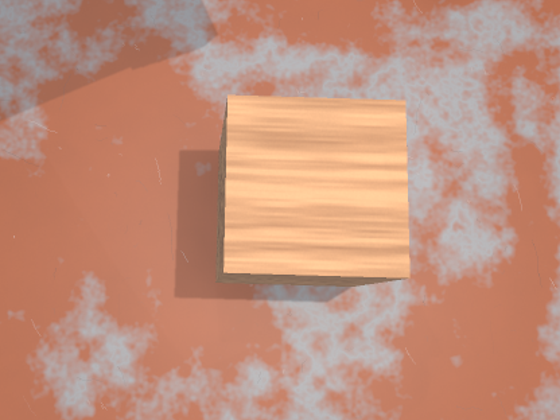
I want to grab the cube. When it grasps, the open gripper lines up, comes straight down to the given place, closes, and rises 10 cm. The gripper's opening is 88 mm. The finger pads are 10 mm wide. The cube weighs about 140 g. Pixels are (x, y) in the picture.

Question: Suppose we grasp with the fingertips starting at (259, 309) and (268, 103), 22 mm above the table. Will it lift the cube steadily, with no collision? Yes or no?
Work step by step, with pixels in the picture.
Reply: Way in: clear.
The fingers overlap it by 40 mm from their tips.
Width at the pads: 61 mm
Once gripped, the pads press on it head-on.
Weight: about 140 g
Center of mass: (298, 203), 12 mm horizontally from the middle of where it's gripped
The pads can hold that.
Answer: Yes
